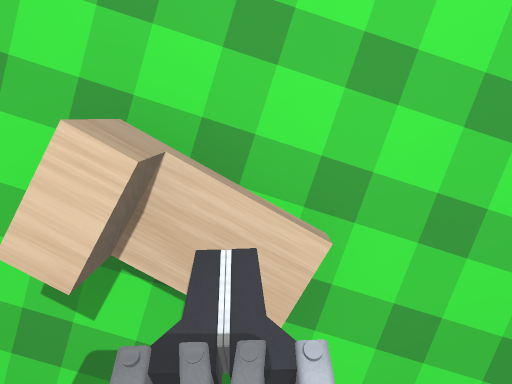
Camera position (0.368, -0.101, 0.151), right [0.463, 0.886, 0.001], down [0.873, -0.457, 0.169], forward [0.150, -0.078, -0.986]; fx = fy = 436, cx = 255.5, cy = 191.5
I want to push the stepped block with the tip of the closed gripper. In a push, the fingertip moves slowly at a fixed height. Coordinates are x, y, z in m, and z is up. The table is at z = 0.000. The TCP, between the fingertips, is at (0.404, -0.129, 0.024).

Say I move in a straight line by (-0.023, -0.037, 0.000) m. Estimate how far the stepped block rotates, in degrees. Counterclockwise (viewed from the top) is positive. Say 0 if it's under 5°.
-13

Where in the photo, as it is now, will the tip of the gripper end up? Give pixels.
(85, 257)

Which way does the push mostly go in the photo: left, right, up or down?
left

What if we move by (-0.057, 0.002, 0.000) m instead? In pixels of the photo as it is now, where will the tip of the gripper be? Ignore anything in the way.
(140, 93)

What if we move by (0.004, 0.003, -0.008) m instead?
(244, 262)

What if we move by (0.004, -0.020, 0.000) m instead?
(178, 305)

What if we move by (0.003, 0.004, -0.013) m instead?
(244, 256)

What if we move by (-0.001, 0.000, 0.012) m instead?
(224, 278)

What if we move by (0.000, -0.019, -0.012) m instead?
(179, 279)
